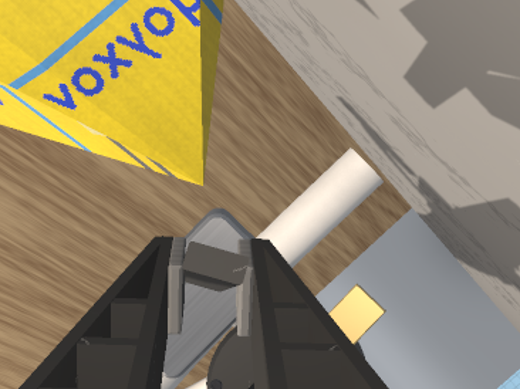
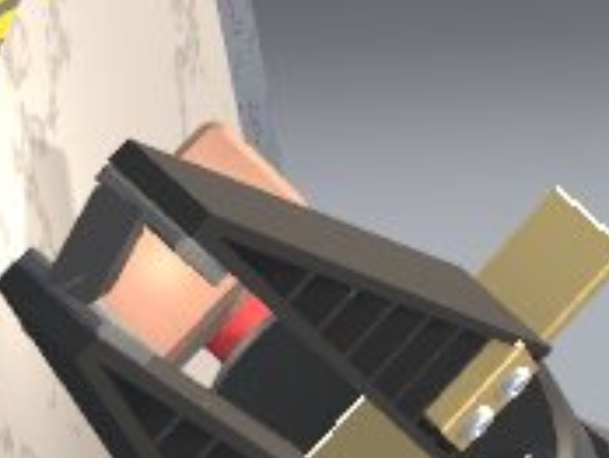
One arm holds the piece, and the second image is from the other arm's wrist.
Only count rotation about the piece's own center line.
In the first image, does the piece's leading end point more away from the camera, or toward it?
away

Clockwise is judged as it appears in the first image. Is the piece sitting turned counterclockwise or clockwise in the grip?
clockwise

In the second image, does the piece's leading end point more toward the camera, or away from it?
toward
